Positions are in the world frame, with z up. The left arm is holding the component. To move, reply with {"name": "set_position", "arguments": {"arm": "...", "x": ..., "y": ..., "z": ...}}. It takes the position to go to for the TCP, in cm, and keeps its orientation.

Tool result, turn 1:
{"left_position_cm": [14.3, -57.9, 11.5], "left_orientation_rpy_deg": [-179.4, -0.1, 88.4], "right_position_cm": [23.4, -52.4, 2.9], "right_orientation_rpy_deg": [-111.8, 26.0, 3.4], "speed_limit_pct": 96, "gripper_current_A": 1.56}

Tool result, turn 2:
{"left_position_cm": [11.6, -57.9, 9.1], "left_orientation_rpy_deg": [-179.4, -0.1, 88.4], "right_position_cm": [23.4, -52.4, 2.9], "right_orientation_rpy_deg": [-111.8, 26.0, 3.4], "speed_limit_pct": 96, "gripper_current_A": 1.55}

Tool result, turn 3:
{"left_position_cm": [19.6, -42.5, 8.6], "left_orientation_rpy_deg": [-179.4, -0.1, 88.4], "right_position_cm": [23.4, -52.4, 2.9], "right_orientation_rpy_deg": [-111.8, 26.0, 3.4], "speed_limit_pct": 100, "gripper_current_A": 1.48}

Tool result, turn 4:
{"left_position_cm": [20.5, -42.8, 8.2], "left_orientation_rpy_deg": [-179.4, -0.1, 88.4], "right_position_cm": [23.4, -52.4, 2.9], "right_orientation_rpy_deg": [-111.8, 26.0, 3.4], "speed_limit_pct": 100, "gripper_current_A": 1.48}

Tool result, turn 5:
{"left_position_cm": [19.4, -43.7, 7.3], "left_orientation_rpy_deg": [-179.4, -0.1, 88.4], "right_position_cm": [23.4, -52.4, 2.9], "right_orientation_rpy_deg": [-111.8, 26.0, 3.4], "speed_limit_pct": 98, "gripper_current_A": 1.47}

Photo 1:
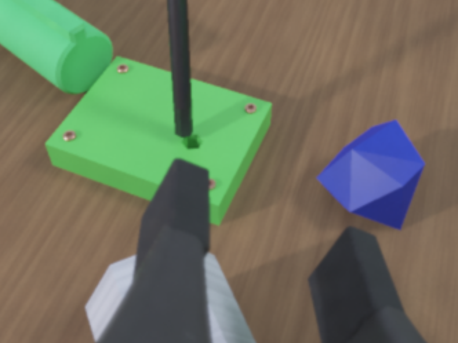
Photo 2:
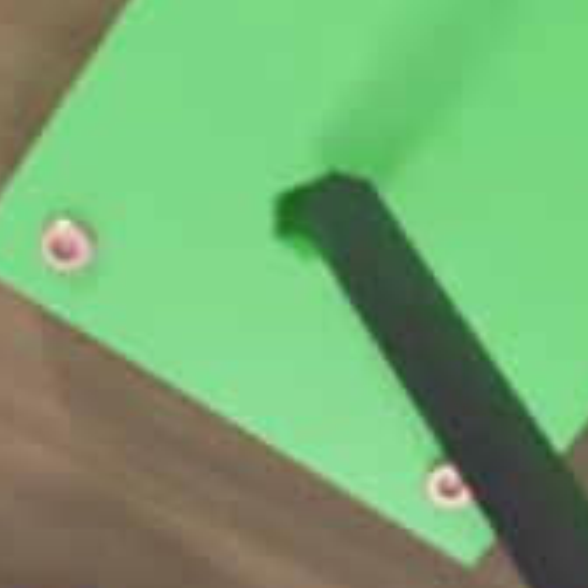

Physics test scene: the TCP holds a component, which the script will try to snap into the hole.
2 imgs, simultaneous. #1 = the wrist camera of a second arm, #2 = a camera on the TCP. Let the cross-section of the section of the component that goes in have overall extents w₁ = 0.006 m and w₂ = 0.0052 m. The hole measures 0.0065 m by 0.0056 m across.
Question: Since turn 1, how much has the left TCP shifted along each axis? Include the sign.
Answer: [5.1, 14.2, -4.2]

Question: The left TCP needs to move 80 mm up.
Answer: {"name": "set_position", "arguments": {"arm": "left", "x": 19.4, "y": -43.7, "z": 15.3}}
